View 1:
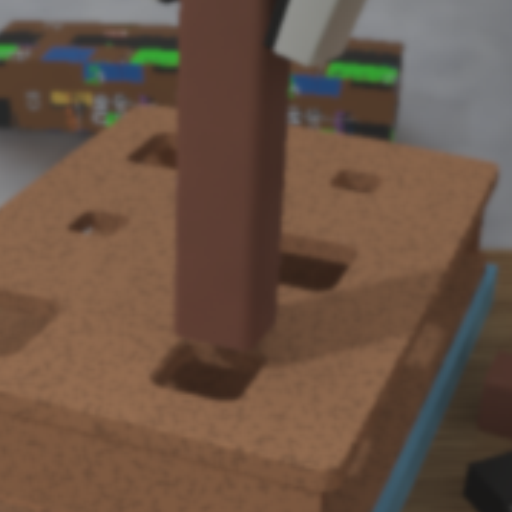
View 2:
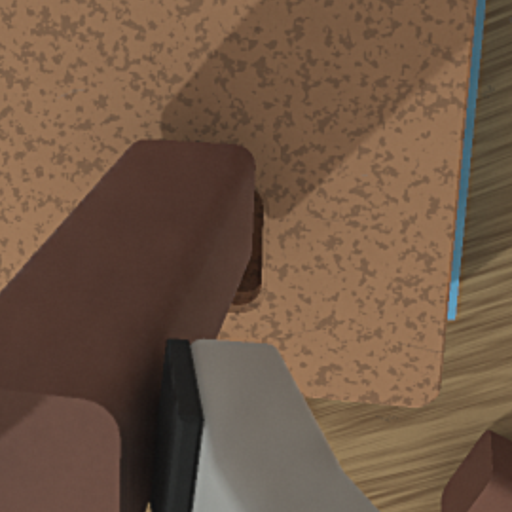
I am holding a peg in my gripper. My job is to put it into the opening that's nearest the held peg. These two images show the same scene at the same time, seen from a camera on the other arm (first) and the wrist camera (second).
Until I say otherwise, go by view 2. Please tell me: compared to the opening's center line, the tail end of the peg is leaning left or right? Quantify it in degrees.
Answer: left, 1.8°

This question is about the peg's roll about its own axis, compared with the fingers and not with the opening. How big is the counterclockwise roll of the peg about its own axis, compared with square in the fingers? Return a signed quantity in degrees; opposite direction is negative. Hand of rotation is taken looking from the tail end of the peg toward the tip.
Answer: +5.1

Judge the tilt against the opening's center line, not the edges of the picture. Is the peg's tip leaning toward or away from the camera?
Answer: It's leaning away from the camera.

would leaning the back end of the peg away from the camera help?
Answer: yes

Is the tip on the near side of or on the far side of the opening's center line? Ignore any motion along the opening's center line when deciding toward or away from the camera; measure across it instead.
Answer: near side

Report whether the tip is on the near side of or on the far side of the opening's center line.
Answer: near side
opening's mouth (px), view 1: (209, 368)
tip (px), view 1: (225, 326)
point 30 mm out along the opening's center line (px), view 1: (209, 249)
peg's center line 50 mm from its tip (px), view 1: (233, 116)
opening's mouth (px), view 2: (195, 245)
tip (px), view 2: (188, 204)
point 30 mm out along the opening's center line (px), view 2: (156, 331)
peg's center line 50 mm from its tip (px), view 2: (107, 335)
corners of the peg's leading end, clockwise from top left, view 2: (125, 137), (256, 145), (251, 270), (125, 259)
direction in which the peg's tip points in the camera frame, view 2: [0.29, -0.34, 0.89]
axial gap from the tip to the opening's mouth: 6.0 mm
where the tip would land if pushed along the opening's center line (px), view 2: (195, 190)
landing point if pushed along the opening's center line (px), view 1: (225, 348)

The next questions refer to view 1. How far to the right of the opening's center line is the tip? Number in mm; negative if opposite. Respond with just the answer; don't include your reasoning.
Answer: +3.6
